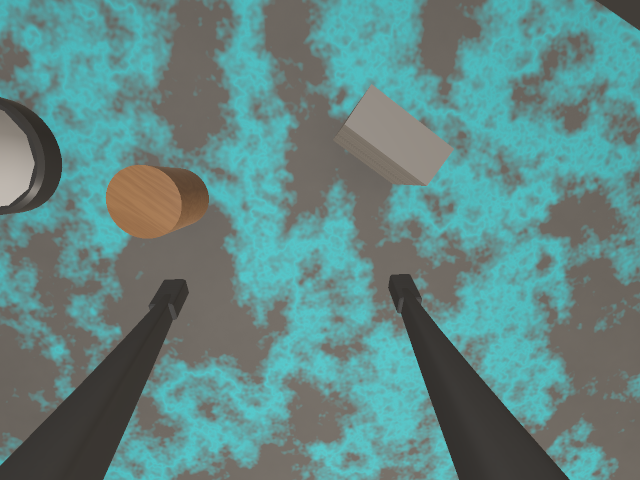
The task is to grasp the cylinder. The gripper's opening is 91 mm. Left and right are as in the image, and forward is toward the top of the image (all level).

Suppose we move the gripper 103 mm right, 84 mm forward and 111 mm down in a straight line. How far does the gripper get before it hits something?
About 143 mm
